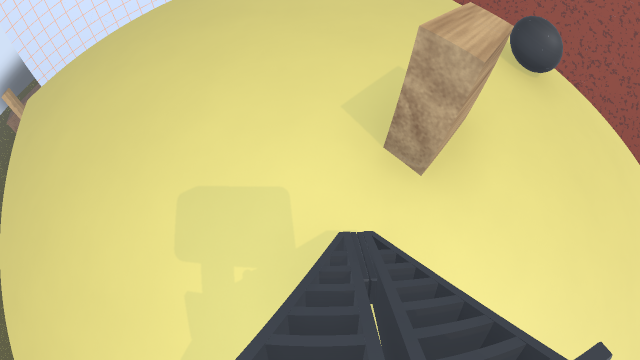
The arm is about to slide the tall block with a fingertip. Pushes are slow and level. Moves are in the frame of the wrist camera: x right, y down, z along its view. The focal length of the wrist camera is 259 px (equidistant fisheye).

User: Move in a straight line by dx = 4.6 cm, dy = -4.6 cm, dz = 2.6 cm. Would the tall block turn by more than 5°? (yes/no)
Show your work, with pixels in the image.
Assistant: The push goes from (355, 242) to (434, 140).
In the image, it goes mostly up.
The center of mass is at (451, 85). Projected to the push's height, it's at (435, 118).
The push's line passes right of the center of mass.
Pushing up, right of the center of mass, turns it counterclockwise.
Answer: yes

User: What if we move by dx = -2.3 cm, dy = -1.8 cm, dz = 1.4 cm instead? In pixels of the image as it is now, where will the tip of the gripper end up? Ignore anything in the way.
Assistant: (300, 196)

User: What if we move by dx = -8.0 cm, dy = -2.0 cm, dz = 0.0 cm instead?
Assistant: (169, 191)

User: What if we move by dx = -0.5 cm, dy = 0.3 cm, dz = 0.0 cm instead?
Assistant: (342, 249)
